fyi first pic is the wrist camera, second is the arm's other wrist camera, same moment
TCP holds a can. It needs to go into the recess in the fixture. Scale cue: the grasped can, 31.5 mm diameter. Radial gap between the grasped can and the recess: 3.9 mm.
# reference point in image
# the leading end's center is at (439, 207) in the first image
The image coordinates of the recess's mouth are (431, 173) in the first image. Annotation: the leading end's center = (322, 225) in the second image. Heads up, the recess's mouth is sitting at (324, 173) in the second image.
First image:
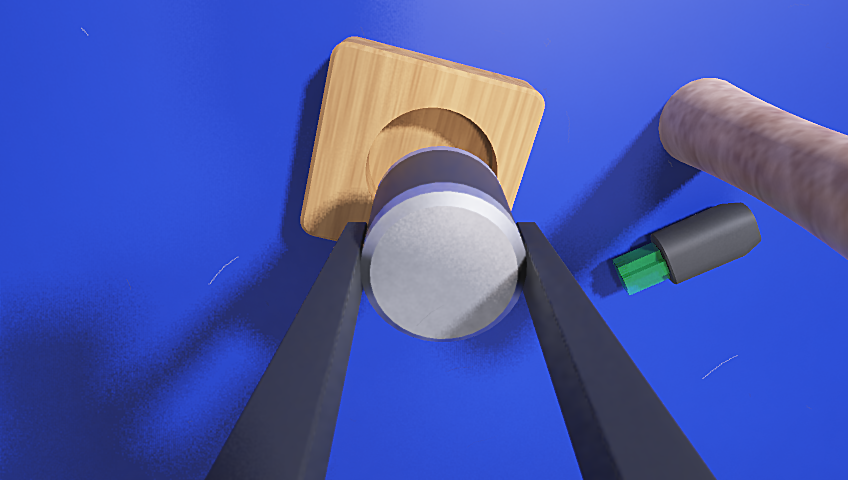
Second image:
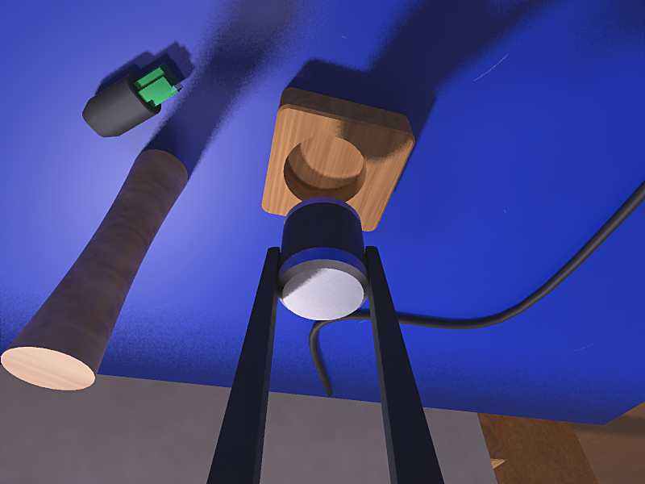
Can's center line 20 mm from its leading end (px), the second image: (322, 259)
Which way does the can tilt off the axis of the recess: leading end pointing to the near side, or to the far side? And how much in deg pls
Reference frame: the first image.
0°
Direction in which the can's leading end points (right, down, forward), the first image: [0.00, -0.39, 0.92]
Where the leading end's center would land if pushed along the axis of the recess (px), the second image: (322, 177)
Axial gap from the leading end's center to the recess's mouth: 35 mm
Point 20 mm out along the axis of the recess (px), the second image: (325, 199)
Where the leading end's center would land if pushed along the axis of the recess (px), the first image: (435, 167)
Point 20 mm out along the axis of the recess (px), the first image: (433, 195)
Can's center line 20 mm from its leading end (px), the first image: (441, 239)
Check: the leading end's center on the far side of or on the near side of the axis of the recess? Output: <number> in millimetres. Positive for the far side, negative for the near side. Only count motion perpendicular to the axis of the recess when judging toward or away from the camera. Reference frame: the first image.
-2
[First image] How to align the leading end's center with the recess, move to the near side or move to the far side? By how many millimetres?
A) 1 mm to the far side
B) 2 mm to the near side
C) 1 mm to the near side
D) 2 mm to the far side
D
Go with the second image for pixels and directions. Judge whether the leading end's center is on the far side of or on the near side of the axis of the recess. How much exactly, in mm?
2 mm to the far side
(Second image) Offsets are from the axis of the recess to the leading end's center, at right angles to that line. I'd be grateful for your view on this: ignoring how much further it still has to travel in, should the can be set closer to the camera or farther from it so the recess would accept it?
closer
